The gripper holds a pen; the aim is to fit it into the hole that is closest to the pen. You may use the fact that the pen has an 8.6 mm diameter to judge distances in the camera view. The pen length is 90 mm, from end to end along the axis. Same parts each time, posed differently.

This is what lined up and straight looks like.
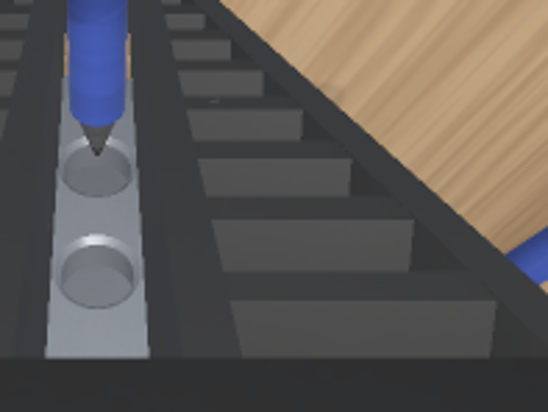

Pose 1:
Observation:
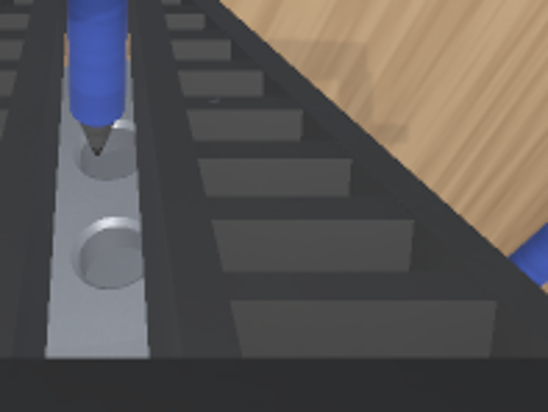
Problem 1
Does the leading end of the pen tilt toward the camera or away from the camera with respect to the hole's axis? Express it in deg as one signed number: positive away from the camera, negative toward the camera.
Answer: 2
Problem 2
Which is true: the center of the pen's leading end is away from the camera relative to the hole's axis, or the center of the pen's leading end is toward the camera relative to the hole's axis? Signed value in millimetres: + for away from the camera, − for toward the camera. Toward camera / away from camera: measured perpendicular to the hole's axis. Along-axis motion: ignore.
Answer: -1.7
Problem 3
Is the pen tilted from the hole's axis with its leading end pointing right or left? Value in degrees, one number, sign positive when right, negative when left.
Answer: -10
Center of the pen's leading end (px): (97,154)
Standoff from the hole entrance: 1.6 mm

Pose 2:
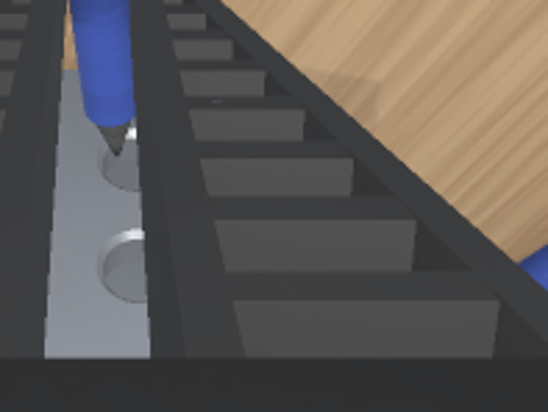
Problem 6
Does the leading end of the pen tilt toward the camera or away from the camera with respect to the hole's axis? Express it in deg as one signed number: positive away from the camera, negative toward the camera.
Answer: 0
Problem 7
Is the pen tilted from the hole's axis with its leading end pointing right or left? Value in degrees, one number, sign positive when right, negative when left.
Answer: 5
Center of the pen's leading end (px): (117,154)
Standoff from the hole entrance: 1.1 mm
